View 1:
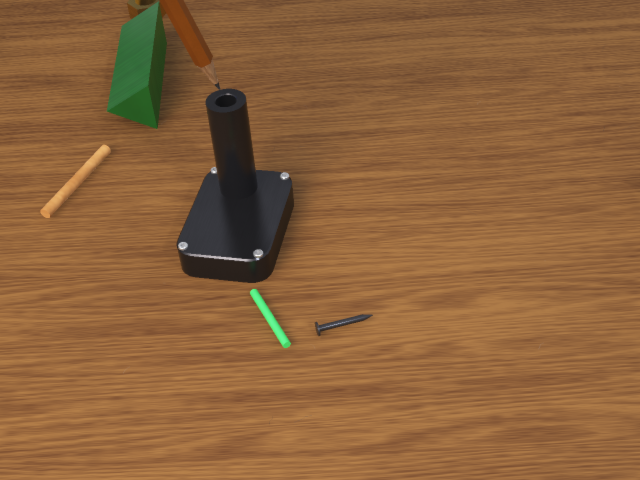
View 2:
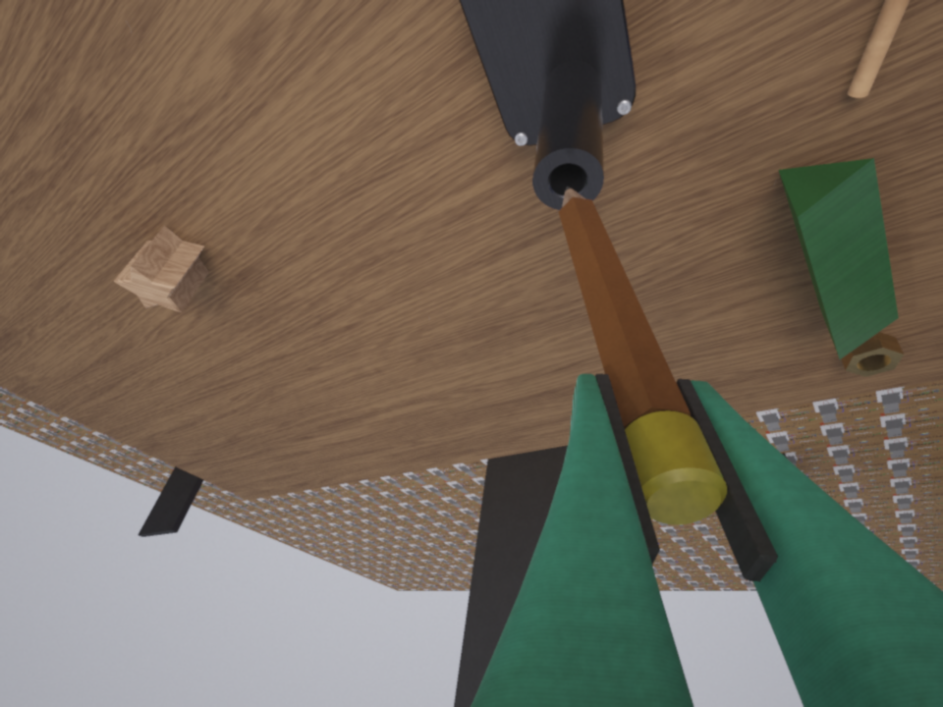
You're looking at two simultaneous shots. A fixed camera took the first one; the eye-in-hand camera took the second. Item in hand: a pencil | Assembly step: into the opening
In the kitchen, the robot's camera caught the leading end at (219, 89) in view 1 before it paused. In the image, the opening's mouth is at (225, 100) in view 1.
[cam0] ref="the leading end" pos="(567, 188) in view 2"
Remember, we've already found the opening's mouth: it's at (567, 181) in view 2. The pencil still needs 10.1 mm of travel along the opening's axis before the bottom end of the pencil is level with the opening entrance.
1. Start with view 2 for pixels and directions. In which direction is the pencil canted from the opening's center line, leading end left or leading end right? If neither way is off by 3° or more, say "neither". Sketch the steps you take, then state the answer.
Leading end at (567, 188)
50 mm back along its center line: (594, 262)
If it were straight, that would be at (561, 308)
The difference has a component of 29.5 px right
At about 4.38 px/mm, that's 29.5 / 4.38 = 6.7 mm
Its rear end leans asin(6.7 / 50) = 8° that way, so its leading end points left
Answer: left

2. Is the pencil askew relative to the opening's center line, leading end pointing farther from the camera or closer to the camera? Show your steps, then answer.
If it were straight, the pencil would be seen about 34° from end-on
It's seen about 20° from end-on
Its rear end leans 34 - 20 = 14° closer to the camera, so its leading end points farther from the camera
Answer: farther

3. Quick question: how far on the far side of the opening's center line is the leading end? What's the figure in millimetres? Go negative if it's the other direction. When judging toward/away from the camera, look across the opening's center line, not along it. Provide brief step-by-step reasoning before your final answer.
View 2: leading end at (567, 188), opening at (567, 181)
View 1: leading end at (219, 89), opening at (225, 100)
Let g be the gap along the axis, d the offset away from view 2's camera, and s the offset to the right in view 2
s ≈ 0.1 mm
In view 2 it looks 2.0 mm out along the axis: 0.54 g + 0.84 d = 2.0
In view 1 it looks 6.5 mm out along the axis: 0.82 g + 0.46 d + 0.34 s = 6.5
Solving: g = 10.2 mm, d = -4.2 mm
Answer: -4.2

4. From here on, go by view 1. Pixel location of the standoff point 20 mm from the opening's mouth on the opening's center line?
(221, 69)

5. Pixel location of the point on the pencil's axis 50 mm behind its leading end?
(182, 20)

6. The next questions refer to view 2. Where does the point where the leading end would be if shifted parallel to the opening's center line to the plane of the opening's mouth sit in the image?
(568, 169)

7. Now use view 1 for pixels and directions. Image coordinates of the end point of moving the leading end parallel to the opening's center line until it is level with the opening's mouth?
(221, 104)
